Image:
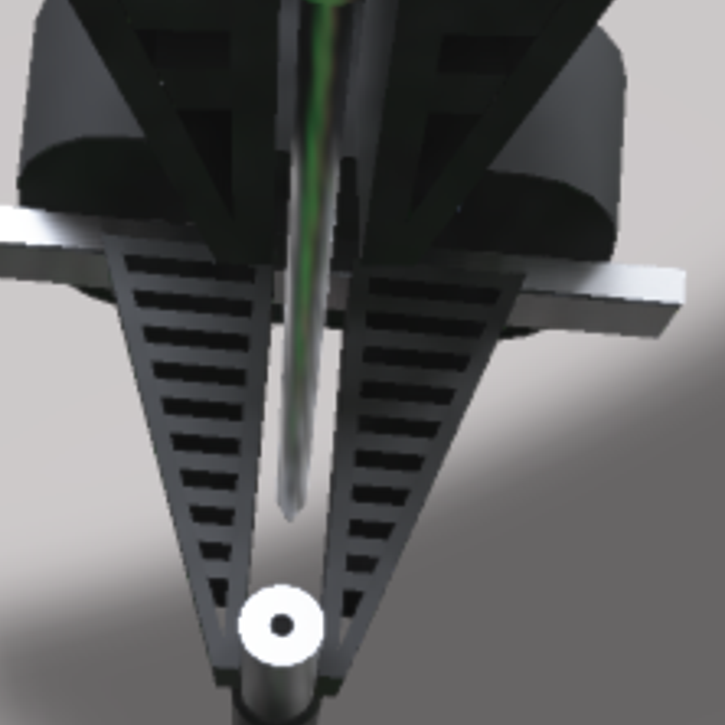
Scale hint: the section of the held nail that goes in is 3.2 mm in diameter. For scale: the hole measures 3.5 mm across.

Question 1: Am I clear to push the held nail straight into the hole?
Yes. It's lined up and straight, so push it straight in.

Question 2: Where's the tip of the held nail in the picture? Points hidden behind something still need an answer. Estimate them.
(289, 520)

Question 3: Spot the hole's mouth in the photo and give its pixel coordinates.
(281, 625)

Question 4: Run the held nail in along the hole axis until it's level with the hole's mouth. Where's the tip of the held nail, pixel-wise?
(281, 625)

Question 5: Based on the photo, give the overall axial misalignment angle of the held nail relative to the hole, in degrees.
0°
